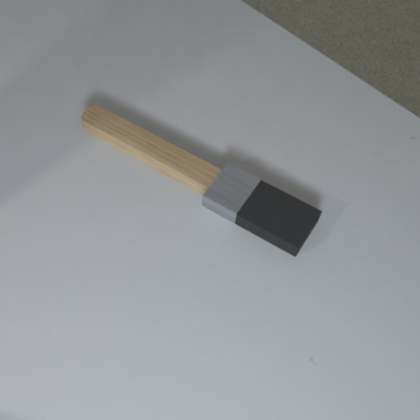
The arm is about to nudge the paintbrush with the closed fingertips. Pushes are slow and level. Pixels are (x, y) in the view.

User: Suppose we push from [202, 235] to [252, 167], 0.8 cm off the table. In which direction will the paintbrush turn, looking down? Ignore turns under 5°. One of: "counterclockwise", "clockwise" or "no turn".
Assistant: counterclockwise
